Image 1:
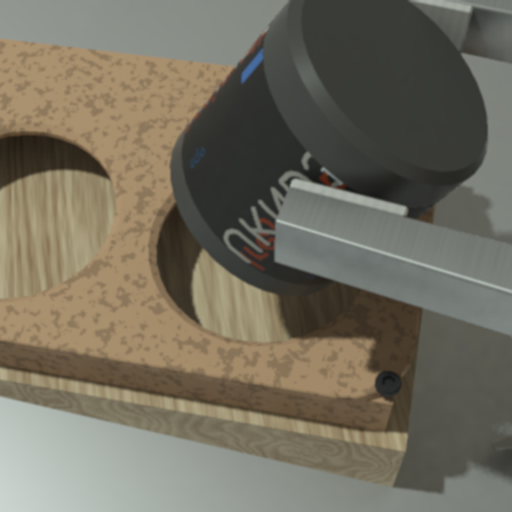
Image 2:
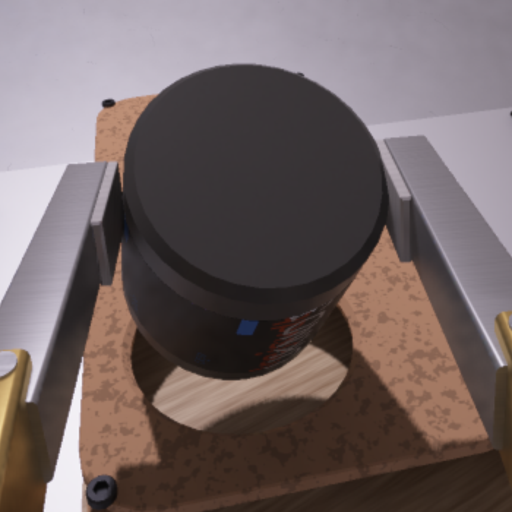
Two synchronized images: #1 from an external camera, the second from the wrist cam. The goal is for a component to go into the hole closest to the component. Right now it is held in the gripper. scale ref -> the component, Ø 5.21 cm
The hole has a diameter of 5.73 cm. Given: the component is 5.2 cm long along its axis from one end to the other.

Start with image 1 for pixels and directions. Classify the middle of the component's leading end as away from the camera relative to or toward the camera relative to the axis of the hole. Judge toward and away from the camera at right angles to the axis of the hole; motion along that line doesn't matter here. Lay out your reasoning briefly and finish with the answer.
Image 1: leading end at [259, 205], hole at [263, 244]
Image 2: leading end at [226, 269], hole at [240, 333]
Let g be the gap along the axis, d the offset away from image 1's camera, and s the offset to the right in image 1
s ≈ -0.9 mm
In image 1 it looks 9.6 mm out along the axis: 0.56 g + 0.83 d = 9.6
In image 2 it looks -2.0 mm across the axis (right is positive): 0.96 d + 0.28 s = -2.0
Solving: g = 19.8 mm, d = -1.8 mm
Answer: toward
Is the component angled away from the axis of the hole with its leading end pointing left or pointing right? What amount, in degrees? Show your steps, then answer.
Leading end at [259, 205]
50 mm back along its center line: [391, 77]
If it were straight, that would be at [259, 54]
The difference has a component of 134.7 px right
At about 5.0 px/mm, that's 134.7 / 5.0 = 26.9 mm
Its back end leans asin(26.9 / 50) = 33° that way, so its leading end points left
Answer: left, 33 deg
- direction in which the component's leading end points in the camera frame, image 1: [-0.49, 0.42, 0.76]
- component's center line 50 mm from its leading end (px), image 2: [257, 169]
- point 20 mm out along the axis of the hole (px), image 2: [234, 268]
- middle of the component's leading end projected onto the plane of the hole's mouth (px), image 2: [232, 332]
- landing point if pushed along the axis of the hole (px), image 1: [259, 250]
